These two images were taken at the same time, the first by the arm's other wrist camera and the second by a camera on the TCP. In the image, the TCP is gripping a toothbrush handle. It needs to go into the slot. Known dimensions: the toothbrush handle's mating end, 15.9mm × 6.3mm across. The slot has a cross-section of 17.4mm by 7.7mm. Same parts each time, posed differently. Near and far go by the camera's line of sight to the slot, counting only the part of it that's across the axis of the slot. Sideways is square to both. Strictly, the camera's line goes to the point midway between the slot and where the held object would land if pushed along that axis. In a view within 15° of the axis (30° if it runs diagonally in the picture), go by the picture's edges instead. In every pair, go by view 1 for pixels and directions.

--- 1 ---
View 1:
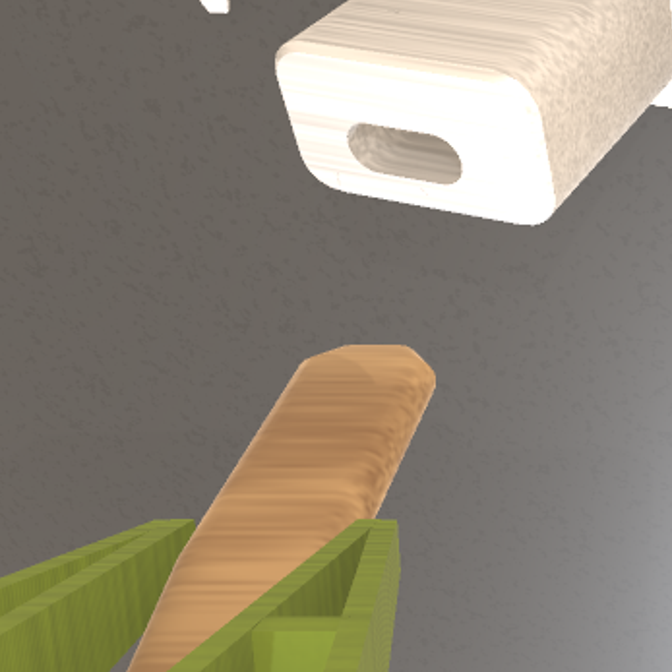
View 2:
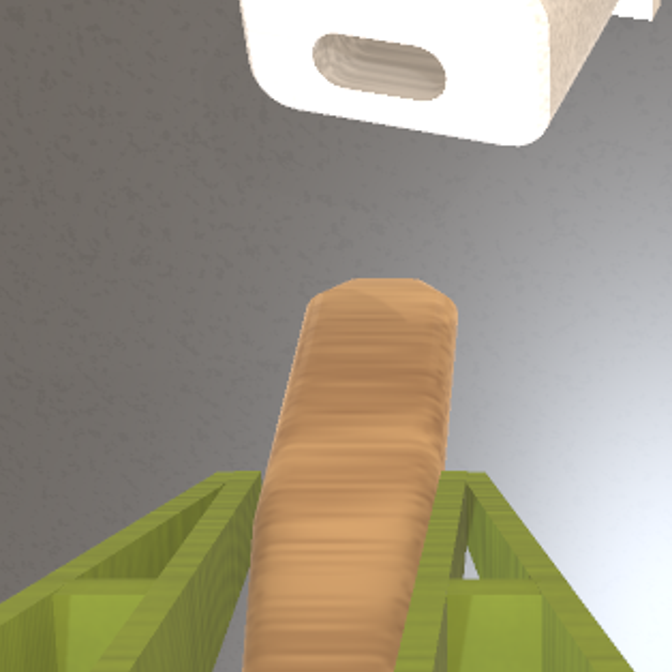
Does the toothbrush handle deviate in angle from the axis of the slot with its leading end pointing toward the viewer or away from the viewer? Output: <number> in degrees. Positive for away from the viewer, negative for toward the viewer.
17

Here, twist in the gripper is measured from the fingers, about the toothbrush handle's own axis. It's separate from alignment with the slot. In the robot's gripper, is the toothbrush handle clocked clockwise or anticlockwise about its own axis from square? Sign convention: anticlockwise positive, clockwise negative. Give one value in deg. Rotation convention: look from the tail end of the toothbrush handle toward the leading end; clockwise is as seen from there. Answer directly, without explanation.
0

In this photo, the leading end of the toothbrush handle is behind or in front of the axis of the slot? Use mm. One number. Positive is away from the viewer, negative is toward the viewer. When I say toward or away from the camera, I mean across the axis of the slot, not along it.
-1
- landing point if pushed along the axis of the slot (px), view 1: (493, 234)

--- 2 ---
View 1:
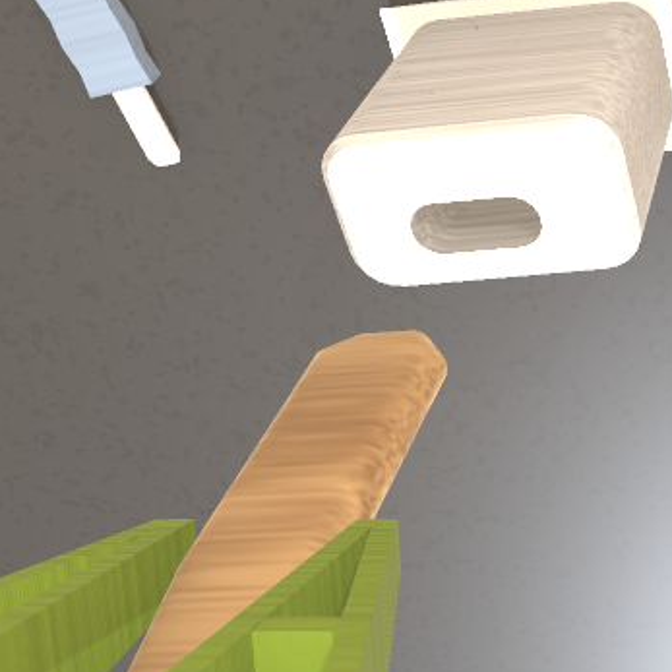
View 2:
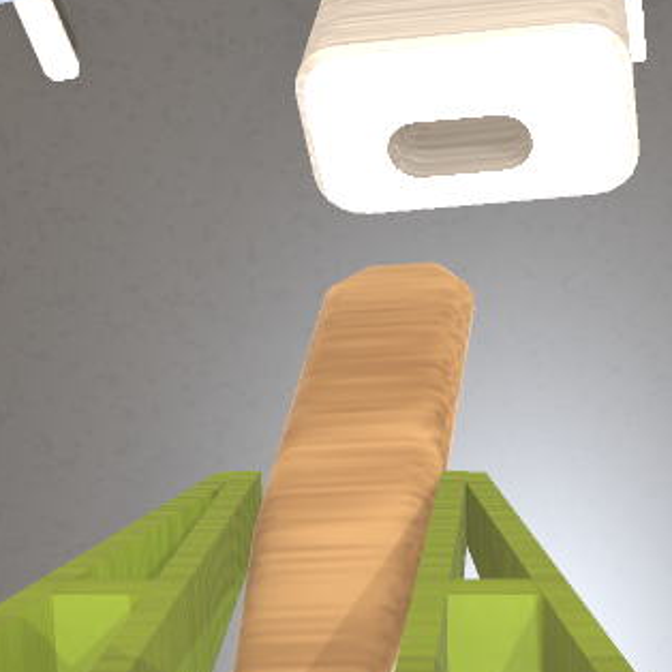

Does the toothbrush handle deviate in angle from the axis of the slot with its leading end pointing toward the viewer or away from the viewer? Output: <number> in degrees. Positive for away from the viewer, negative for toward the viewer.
-3

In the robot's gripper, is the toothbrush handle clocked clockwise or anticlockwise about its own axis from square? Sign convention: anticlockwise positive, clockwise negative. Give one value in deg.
7

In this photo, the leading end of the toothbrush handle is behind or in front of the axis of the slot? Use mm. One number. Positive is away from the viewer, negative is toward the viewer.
5
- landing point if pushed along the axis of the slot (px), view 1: (443, 245)

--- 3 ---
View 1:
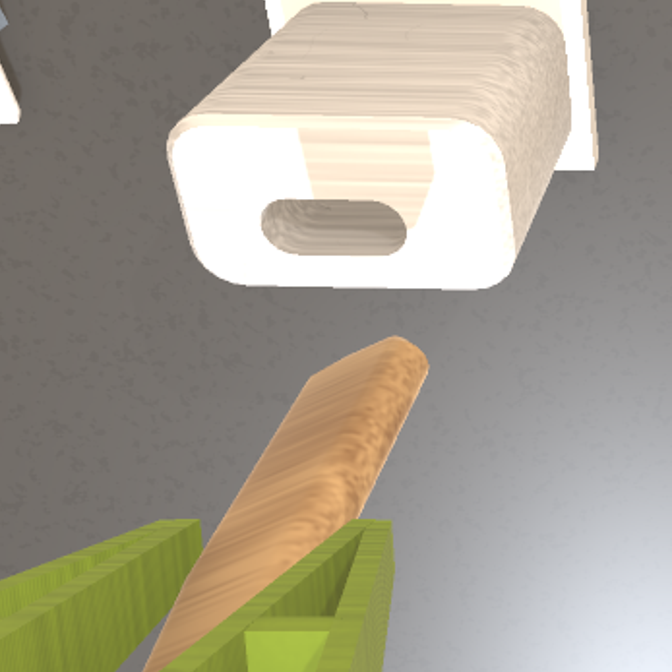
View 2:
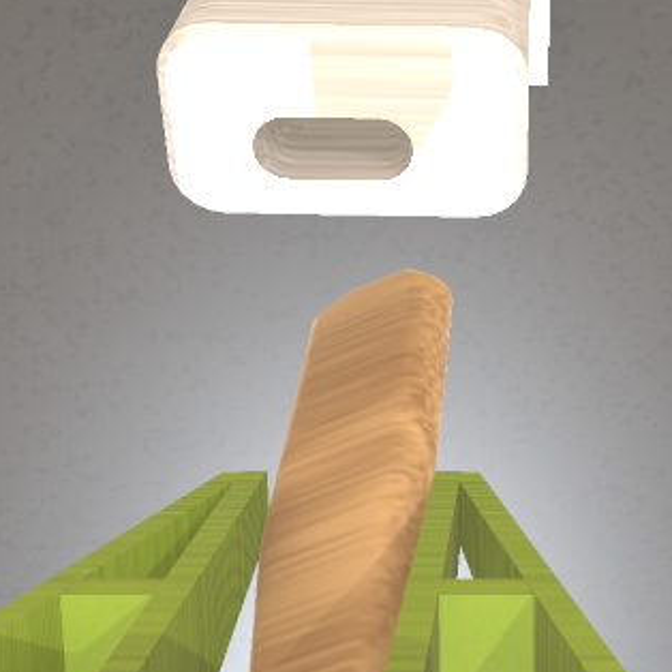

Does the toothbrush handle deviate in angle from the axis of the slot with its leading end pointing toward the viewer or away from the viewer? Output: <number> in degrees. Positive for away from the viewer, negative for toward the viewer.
0

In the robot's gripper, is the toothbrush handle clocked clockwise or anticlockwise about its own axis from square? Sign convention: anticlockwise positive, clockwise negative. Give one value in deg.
26

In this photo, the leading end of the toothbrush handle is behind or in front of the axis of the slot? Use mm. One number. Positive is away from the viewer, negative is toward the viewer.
7
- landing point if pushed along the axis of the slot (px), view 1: (400, 316)
